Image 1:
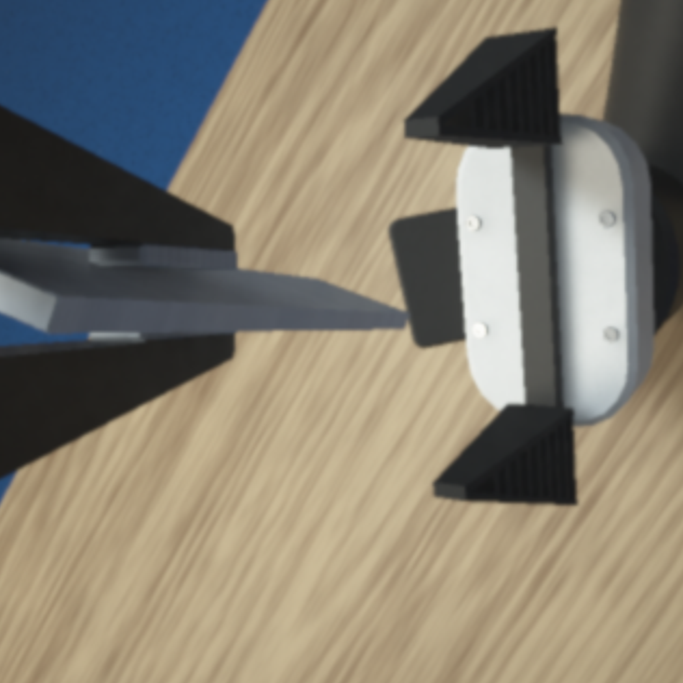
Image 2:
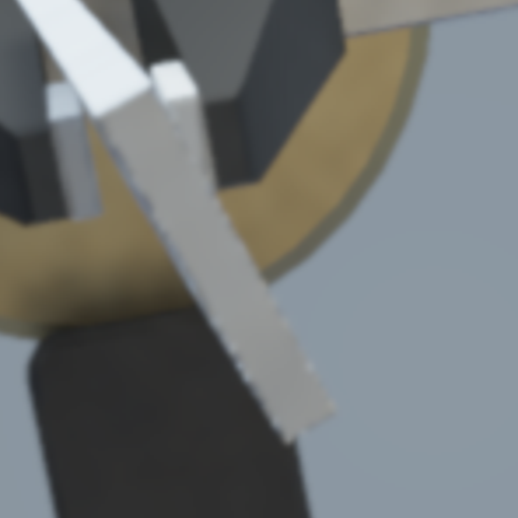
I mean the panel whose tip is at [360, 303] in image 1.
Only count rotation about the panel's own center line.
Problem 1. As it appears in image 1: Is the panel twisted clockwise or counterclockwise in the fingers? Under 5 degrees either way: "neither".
clockwise
